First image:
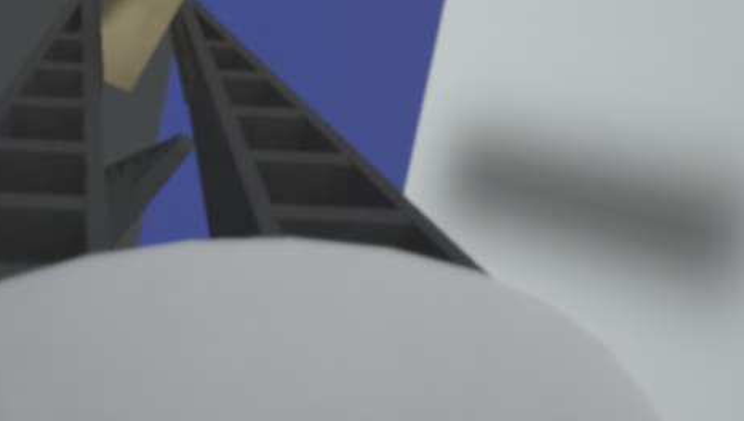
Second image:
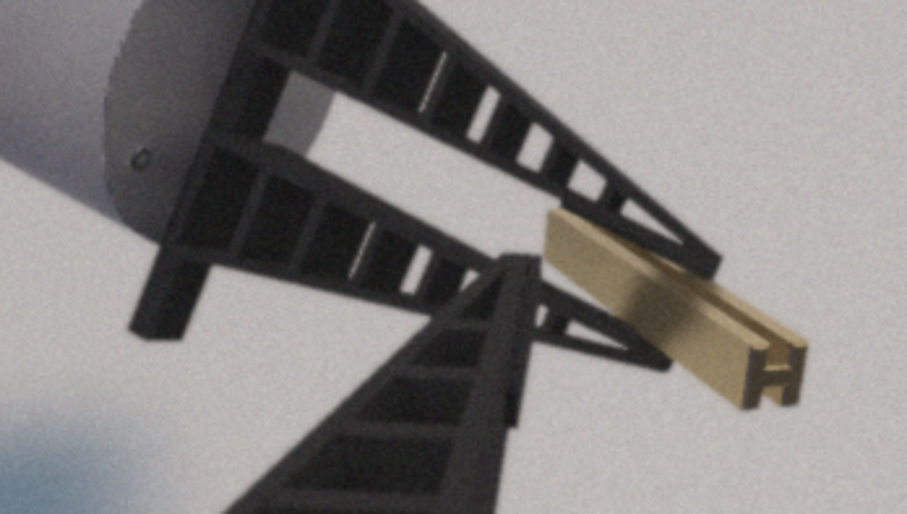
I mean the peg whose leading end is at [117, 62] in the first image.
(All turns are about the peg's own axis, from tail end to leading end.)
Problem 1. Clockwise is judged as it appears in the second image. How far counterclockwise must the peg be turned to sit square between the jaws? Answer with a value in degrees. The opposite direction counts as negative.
-21
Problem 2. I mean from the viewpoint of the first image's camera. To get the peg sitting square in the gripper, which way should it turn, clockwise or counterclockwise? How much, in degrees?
Counterclockwise, 21 deg
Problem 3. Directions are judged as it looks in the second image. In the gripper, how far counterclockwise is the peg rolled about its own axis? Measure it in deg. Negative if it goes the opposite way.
21
